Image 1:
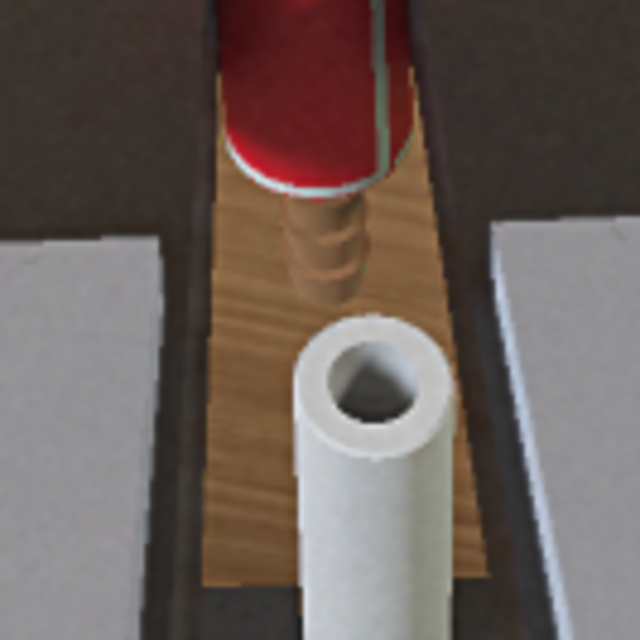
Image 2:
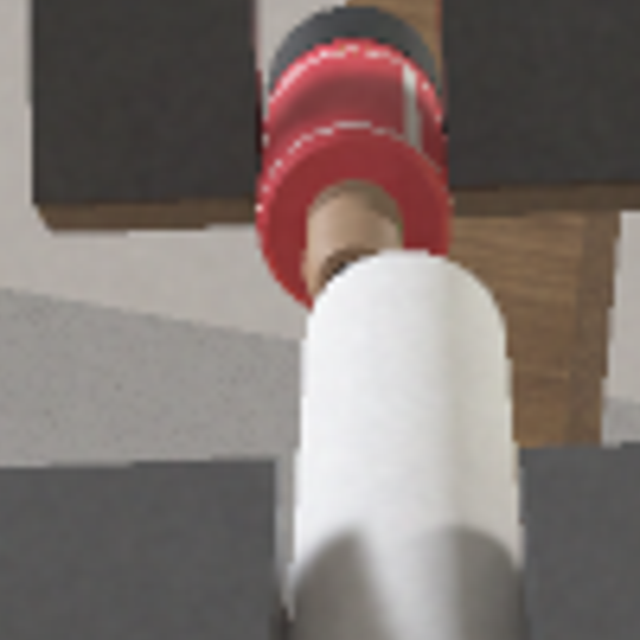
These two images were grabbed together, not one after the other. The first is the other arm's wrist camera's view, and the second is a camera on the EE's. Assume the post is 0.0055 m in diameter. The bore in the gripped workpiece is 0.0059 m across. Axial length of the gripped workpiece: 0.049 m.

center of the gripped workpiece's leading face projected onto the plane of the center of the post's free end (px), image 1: (368, 272)
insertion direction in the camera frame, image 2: [0.01, -0.09, 1.00]
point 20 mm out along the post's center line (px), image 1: (339, 489)
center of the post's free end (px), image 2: (354, 285)

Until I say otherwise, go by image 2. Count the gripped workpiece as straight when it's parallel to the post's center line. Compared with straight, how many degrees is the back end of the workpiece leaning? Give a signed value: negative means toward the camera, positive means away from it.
+6°

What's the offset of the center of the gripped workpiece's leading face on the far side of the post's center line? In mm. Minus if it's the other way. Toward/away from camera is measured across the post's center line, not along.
0

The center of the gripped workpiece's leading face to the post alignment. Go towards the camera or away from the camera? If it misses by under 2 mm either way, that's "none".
none
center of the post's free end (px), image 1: (327, 278)
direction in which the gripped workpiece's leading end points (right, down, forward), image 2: [0.02, -0.20, 0.98]
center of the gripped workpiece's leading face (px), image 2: (405, 344)
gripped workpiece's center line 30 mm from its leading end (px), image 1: (377, 629)
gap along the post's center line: 10 mm
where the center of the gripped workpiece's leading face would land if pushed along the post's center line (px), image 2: (402, 290)
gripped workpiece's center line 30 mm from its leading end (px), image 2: (408, 614)
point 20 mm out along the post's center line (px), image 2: (355, 396)
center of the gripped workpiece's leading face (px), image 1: (373, 382)

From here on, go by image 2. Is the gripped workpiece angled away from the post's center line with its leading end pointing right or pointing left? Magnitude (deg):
right, 1 deg

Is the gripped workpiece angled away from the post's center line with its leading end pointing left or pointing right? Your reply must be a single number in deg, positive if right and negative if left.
1
